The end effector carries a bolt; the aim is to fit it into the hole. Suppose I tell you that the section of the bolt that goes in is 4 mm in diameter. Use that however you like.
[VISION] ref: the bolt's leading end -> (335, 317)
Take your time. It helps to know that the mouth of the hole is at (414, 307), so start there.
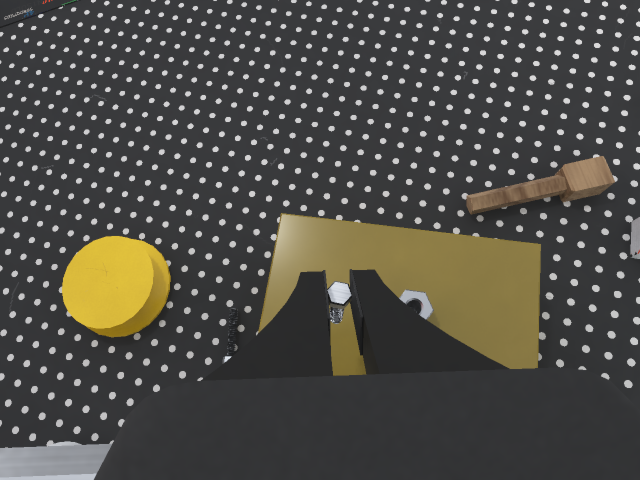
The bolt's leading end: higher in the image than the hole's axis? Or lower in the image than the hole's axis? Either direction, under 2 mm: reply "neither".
lower
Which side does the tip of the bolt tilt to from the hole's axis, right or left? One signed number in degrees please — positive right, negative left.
-5.0
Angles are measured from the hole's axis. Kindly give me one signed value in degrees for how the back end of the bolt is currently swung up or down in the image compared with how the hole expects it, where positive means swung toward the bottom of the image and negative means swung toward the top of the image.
-7.1°
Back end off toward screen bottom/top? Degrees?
Toward screen top, 7.1°
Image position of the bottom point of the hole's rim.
(414, 314)
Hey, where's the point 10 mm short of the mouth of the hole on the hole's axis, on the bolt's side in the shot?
(417, 302)
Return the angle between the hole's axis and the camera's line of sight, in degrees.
10.9°
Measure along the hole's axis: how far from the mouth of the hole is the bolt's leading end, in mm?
Hard to tell from nearly end-on: roughly 8 to 26 mm. A look from the side would help.
